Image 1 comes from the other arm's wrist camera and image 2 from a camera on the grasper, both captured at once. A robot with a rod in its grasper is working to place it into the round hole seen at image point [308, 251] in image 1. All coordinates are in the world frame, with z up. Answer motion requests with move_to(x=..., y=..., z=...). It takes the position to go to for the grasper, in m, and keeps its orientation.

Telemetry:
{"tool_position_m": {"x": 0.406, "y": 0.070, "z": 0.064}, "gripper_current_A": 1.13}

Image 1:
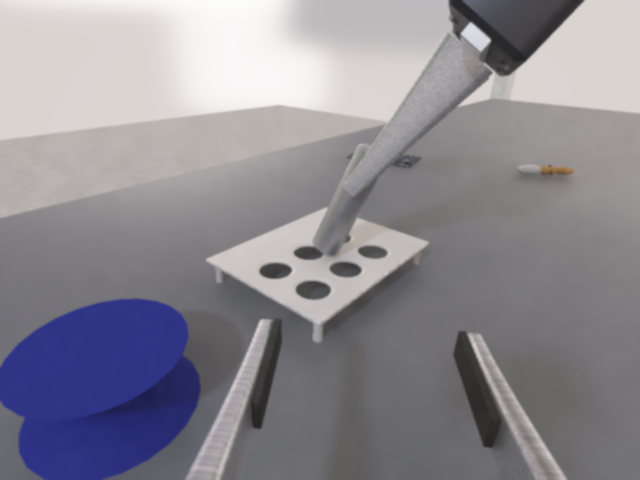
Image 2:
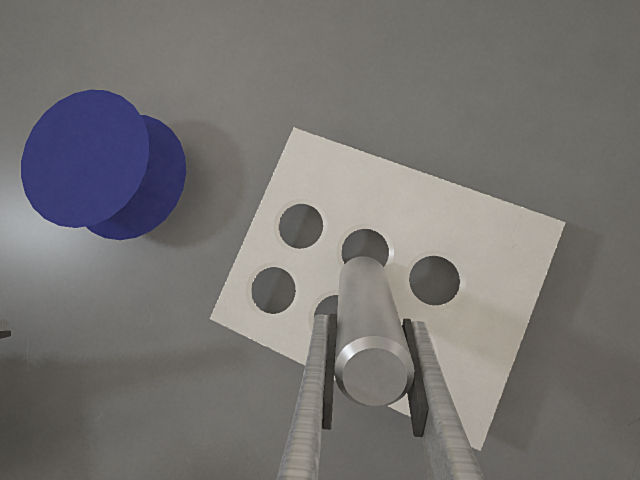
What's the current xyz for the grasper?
{"x": 0.406, "y": 0.070, "z": 0.064}
